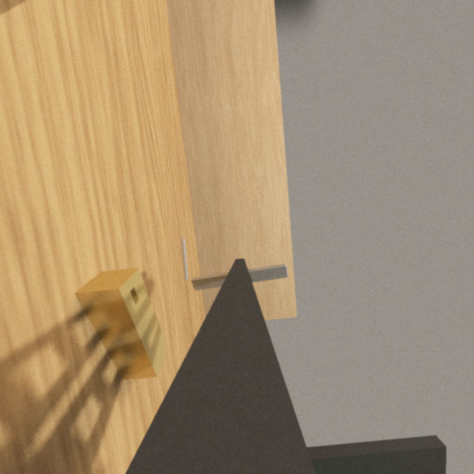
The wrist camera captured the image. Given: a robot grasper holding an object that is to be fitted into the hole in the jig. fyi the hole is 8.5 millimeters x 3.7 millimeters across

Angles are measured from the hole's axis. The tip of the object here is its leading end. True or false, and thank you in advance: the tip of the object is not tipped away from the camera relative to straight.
False
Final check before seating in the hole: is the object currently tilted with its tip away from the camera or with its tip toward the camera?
It is tilted with its tip 8° away from the camera.
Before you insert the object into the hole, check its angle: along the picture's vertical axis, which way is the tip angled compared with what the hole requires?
Down
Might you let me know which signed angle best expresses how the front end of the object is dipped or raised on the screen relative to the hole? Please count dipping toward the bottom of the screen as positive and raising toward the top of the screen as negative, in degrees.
+2°
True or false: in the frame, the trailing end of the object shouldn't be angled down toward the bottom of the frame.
False
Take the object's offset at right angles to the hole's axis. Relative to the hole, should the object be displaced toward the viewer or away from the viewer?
Toward the viewer
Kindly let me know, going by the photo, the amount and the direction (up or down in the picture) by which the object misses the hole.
Up, 3.1 mm
